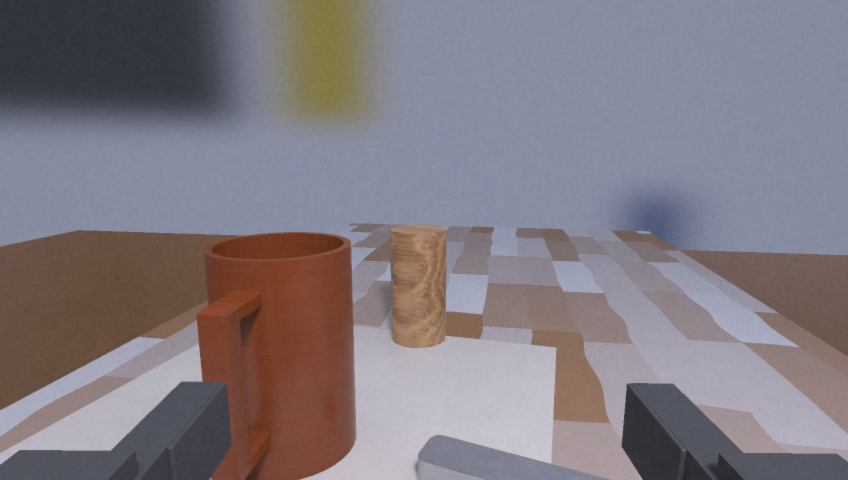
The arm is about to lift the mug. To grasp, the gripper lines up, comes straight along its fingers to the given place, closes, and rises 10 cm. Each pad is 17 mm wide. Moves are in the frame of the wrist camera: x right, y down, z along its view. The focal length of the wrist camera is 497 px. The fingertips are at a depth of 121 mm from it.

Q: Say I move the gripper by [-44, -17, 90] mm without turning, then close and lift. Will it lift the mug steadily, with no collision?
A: Yes.
